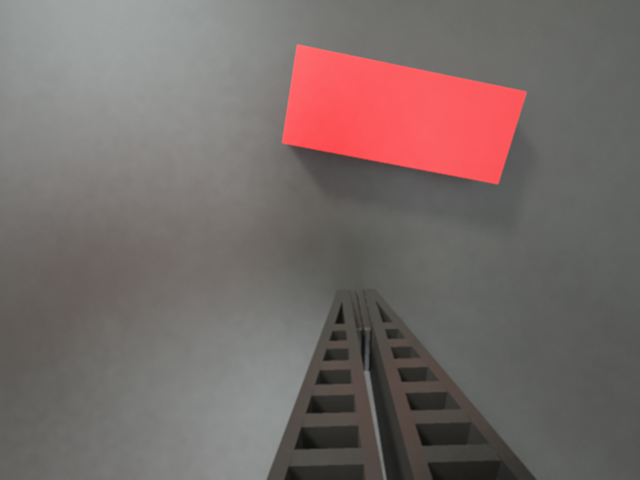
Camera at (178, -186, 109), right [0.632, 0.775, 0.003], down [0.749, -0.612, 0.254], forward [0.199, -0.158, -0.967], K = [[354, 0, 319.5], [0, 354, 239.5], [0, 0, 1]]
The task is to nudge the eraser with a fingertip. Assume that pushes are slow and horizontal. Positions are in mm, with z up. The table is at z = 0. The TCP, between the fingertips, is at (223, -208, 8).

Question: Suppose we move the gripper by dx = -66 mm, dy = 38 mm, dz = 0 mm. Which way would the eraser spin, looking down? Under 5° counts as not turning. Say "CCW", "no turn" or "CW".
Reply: CW

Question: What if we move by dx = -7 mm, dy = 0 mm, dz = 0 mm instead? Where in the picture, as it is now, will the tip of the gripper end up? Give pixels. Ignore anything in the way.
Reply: (342, 294)
